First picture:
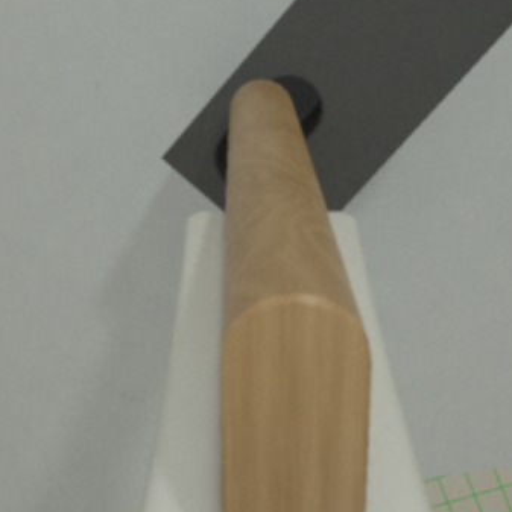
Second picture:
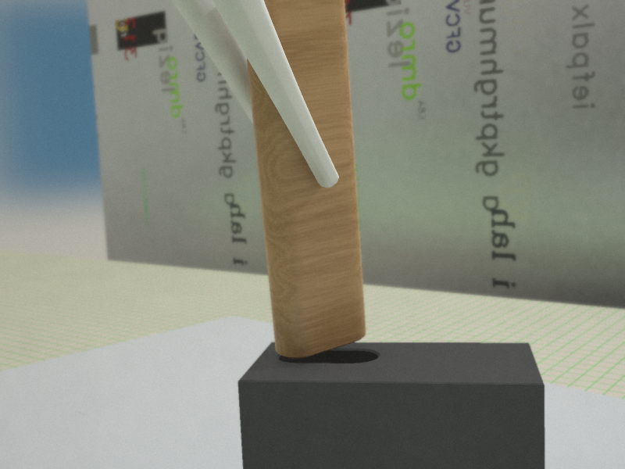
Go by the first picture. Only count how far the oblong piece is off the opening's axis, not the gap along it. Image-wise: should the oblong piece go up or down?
Up
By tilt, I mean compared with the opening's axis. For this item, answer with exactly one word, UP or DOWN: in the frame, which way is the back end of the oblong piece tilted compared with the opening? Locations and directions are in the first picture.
DOWN
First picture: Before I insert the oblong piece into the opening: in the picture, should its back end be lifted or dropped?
Lifted
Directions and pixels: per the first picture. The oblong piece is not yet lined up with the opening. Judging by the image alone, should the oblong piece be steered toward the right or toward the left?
Toward the right
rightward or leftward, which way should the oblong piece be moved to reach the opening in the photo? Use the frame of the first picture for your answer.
rightward
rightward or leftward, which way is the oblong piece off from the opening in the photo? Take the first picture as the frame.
leftward
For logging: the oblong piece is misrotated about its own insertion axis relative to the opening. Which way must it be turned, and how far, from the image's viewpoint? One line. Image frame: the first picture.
clockwise 40 degrees
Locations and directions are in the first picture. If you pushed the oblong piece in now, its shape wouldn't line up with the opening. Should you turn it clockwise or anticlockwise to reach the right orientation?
Turn it clockwise.
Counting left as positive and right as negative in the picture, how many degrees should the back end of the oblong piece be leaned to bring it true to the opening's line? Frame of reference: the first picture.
6°
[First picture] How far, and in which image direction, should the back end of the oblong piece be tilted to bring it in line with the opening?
6° to the left
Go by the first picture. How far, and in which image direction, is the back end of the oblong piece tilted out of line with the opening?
6° to the right
